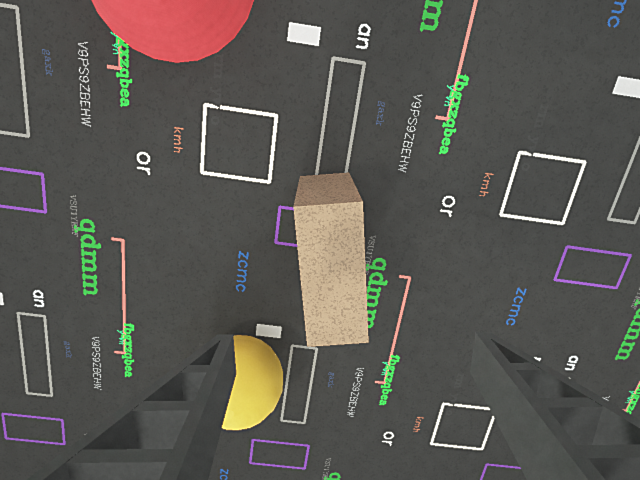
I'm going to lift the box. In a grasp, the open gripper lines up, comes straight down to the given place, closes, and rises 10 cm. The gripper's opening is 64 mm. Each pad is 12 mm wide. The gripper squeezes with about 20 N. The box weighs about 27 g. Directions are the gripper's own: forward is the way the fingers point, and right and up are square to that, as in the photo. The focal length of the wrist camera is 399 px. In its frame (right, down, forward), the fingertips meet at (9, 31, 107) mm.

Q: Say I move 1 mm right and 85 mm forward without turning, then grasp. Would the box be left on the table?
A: No.

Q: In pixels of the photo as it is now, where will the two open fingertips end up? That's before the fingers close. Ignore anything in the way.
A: (270, 246) and (407, 245)

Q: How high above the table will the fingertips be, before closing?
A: 36 mm
